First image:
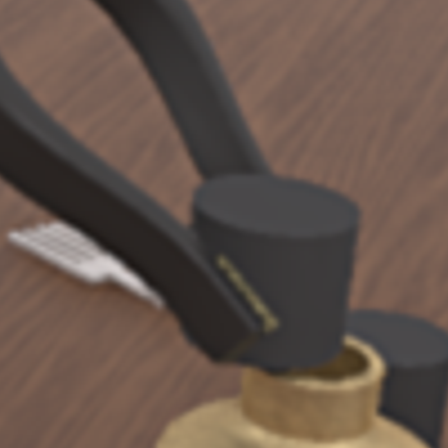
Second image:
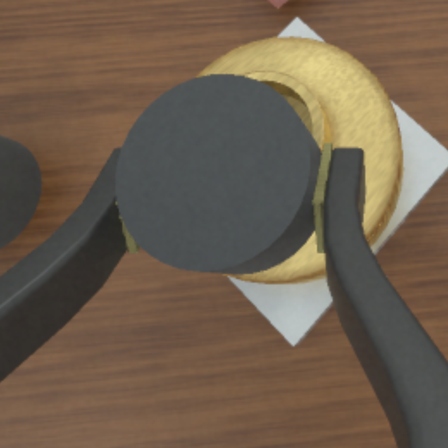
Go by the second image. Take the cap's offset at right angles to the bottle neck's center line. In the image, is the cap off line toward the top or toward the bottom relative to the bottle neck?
Toward the bottom
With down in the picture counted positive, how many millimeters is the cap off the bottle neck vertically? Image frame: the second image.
13 mm
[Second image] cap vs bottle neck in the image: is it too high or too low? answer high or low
low
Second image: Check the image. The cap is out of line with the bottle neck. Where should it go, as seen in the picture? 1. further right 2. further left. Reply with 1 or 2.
1
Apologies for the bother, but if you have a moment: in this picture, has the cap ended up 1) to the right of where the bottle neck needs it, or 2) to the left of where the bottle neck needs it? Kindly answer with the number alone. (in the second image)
2
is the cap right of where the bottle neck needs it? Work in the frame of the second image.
no
